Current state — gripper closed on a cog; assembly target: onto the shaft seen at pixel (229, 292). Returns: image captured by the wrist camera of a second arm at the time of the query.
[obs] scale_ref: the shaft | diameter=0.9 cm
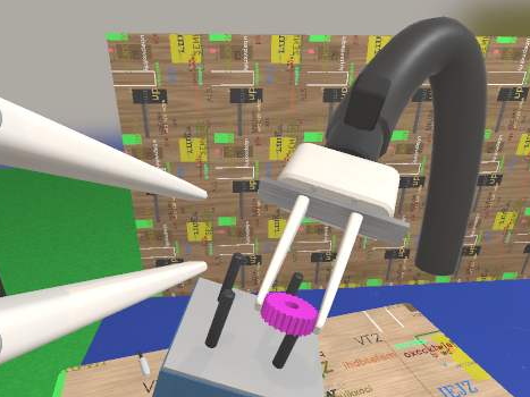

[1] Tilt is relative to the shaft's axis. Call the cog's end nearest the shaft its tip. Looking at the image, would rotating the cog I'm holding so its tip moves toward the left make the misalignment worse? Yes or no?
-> No

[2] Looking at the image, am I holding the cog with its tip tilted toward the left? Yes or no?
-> No

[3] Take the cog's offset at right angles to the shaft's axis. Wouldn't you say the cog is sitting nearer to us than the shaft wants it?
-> Yes

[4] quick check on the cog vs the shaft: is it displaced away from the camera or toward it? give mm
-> toward the camera, 9.4 mm

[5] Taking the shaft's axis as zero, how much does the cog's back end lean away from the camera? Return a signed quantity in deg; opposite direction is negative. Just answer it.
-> 12

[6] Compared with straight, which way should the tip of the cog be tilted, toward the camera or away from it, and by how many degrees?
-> Away from the camera, 12°
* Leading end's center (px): (286, 320)
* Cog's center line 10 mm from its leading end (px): (291, 306)
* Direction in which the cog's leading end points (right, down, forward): [-0.29, 0.93, 0.22]
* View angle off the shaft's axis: 54 degrees
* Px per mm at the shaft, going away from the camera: 0.9
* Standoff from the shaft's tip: 4.1 mm
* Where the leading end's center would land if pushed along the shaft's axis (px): (284, 325)
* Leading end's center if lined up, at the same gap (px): (231, 287)
